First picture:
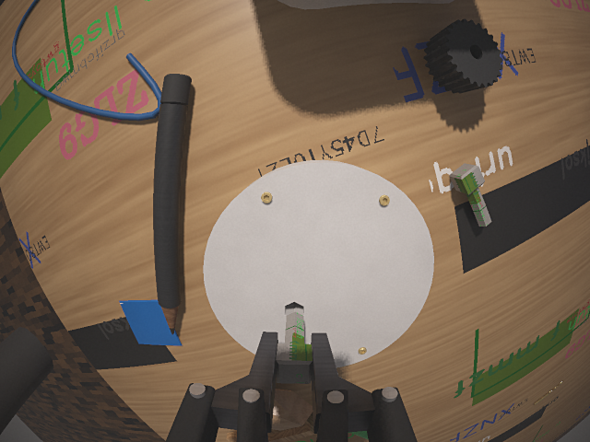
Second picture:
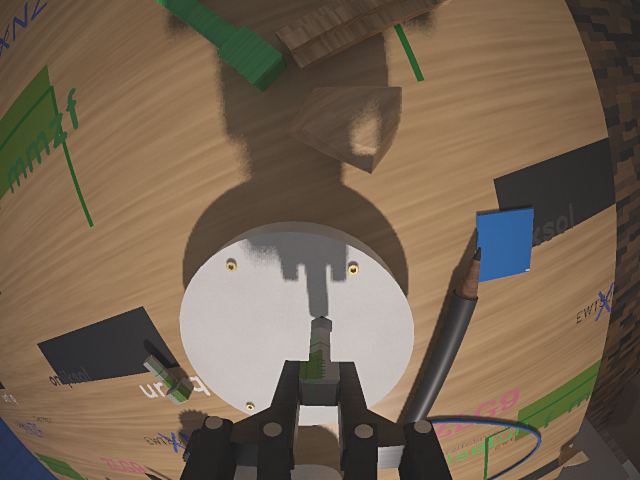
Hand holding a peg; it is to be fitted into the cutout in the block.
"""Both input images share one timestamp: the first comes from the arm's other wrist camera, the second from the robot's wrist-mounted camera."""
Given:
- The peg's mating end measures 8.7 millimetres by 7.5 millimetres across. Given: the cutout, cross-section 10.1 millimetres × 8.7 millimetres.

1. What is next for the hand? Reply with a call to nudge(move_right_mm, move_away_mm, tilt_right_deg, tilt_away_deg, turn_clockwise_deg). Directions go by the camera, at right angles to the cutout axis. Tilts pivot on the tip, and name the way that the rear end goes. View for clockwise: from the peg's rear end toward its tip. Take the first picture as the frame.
nudge(-0.5, 0.3, 0, 0, 0)
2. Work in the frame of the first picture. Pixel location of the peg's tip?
(295, 319)
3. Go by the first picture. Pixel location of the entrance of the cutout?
(294, 310)
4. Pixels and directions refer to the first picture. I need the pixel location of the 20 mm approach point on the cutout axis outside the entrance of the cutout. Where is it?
(293, 338)
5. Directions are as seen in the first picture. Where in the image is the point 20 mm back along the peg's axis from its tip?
(294, 349)
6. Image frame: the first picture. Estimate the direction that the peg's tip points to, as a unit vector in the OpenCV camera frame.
[0.01, -0.27, 0.96]
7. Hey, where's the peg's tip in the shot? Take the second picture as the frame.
(320, 336)
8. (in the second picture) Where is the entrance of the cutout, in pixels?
(321, 326)
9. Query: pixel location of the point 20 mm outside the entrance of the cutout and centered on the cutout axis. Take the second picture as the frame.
(321, 355)
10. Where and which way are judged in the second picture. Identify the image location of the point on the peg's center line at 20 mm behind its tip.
(319, 368)
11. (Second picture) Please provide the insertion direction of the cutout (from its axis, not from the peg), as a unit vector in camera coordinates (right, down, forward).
[0.01, -0.27, 0.96]
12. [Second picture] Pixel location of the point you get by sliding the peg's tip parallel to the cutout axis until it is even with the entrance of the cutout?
(320, 326)
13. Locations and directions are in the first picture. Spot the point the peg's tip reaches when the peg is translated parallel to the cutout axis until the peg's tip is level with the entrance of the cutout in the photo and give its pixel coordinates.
(295, 310)
